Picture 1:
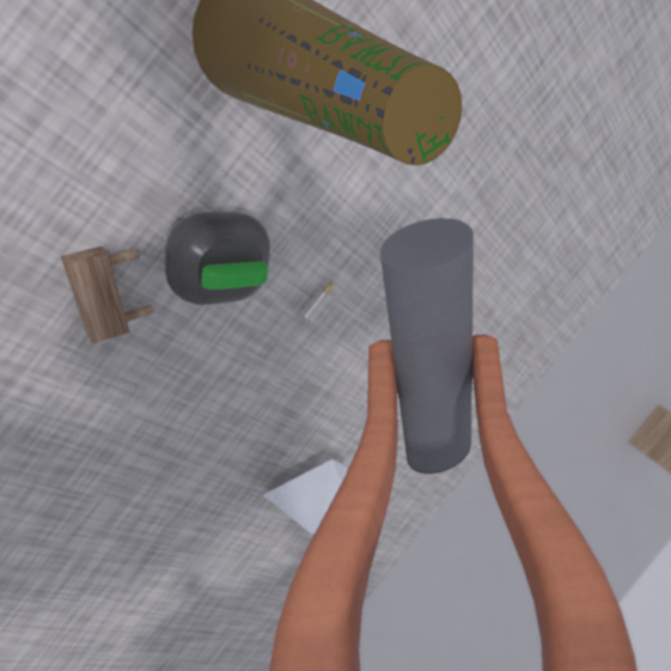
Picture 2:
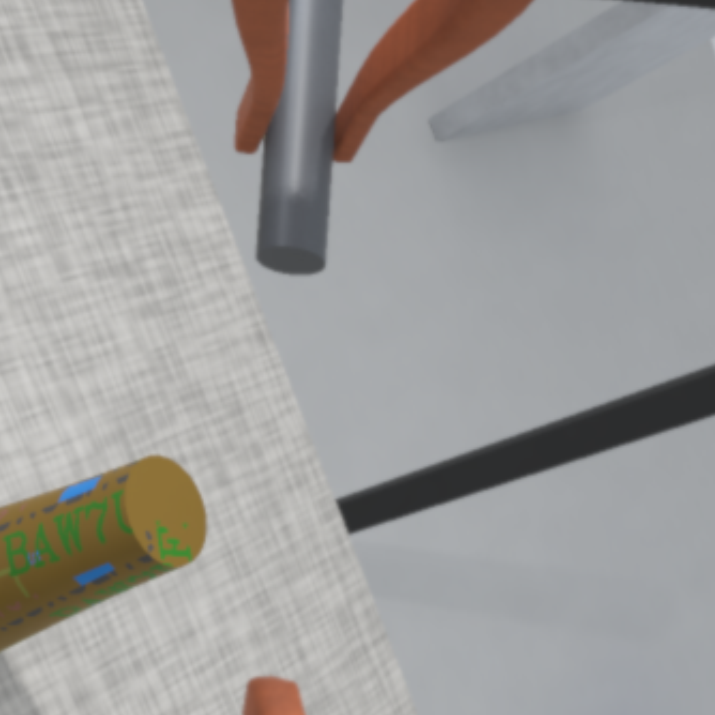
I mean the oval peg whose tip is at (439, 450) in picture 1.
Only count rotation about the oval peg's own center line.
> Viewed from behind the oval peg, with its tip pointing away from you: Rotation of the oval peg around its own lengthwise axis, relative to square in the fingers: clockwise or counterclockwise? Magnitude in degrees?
Counterclockwise, 25.9 degrees
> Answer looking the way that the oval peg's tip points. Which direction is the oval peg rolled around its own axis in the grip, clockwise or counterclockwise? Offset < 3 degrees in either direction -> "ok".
Counterclockwise
